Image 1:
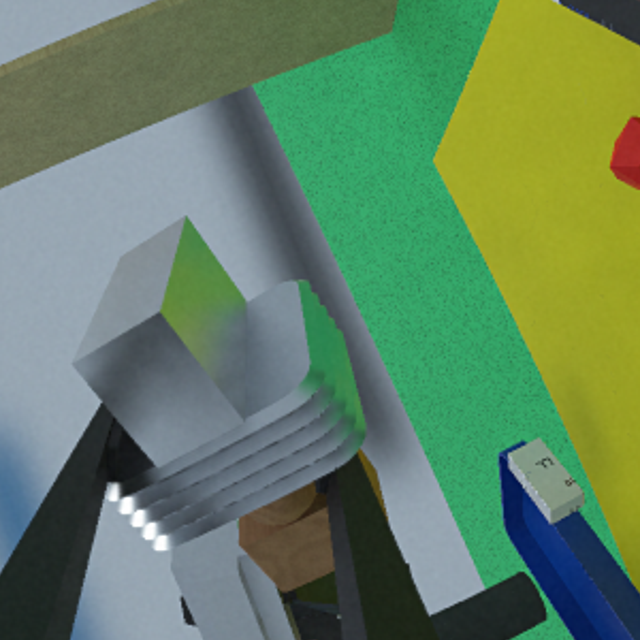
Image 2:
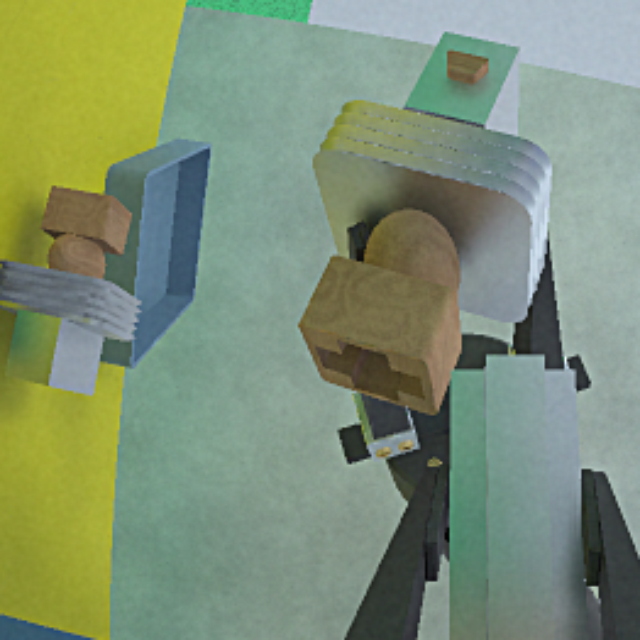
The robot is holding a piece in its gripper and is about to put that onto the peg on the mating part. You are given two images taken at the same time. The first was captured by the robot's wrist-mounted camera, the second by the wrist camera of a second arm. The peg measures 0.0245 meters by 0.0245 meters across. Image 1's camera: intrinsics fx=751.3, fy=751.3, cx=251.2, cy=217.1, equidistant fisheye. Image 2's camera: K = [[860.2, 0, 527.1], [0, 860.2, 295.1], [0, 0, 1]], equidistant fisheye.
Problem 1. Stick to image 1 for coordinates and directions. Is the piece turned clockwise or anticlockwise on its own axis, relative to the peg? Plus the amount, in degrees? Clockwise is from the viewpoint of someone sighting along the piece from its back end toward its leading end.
2° clockwise
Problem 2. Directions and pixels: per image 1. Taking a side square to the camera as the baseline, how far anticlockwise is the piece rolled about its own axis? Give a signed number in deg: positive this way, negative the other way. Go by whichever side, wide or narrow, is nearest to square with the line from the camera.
-20
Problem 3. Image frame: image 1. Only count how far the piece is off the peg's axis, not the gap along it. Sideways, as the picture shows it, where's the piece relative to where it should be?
Too far right
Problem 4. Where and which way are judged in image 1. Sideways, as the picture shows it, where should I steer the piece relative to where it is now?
Further left
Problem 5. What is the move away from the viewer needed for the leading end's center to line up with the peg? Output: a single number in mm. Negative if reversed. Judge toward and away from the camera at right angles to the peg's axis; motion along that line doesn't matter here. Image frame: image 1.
+14.8
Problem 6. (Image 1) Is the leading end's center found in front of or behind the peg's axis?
in front
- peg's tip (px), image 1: (216, 546)
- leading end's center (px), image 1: (331, 529)
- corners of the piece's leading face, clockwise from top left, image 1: (277, 516), (375, 466), (394, 542), (281, 595)
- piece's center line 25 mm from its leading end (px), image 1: (276, 461)
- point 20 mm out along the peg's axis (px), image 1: (194, 489)
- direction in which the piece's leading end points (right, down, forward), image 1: [0.54, 0.80, 0.25]
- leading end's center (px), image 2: (369, 372)
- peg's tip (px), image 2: (511, 381)
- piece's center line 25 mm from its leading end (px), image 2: (410, 278)
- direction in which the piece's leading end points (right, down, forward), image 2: [-0.29, 0.83, -0.48]
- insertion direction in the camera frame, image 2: [0.03, 0.87, -0.50]
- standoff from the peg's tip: 6.5 mm
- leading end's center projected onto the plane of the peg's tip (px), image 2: (368, 400)
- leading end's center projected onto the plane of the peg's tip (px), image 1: (336, 547)
